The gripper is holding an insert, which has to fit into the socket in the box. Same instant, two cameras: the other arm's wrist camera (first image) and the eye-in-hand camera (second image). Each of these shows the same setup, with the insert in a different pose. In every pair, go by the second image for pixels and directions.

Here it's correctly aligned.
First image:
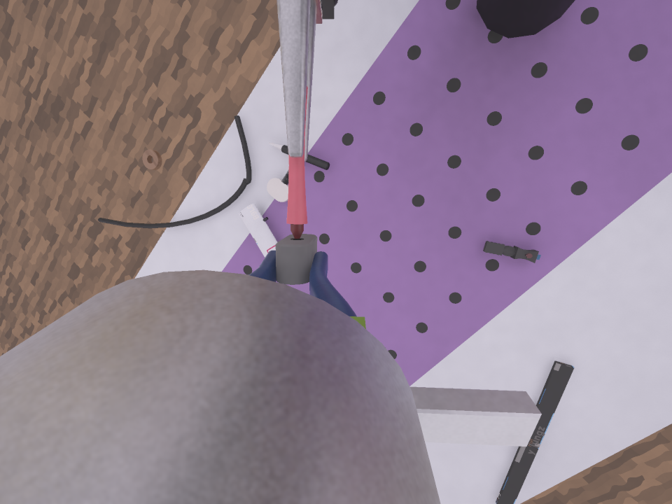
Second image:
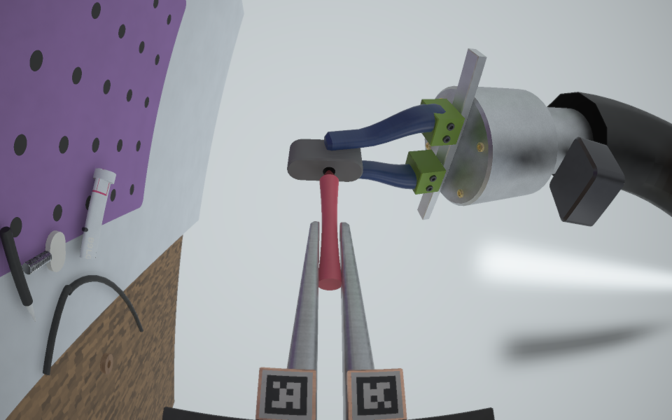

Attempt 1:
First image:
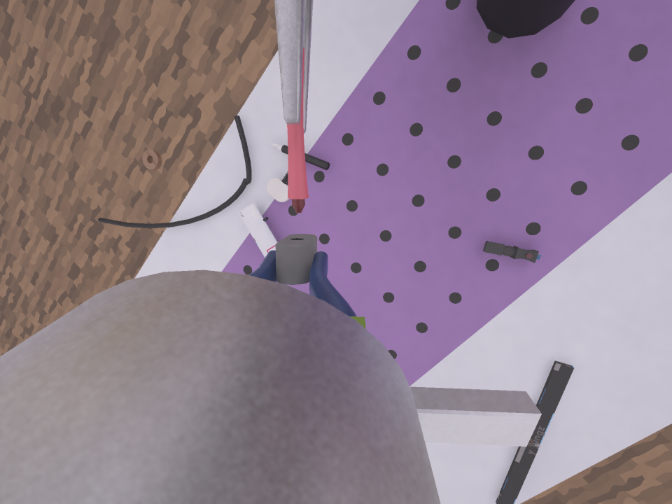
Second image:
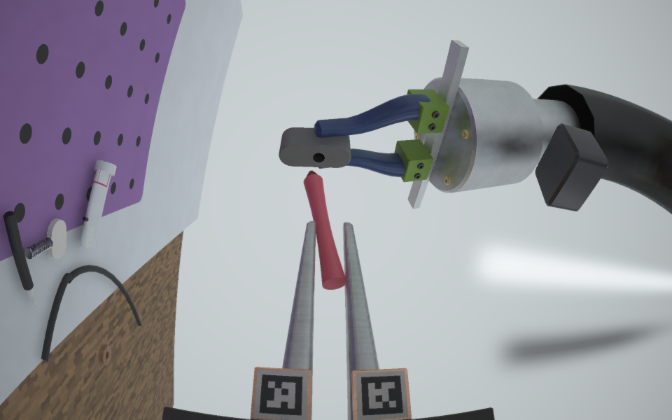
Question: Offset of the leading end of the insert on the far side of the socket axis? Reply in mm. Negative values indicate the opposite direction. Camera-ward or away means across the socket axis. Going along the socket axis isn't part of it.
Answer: -0.2
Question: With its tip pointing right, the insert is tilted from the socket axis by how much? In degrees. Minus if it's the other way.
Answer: -9.7
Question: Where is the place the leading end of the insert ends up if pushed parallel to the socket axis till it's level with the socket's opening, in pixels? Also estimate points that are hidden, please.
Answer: x=312, y=157
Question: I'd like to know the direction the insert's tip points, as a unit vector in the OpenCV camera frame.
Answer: [-0.17, -0.73, 0.67]
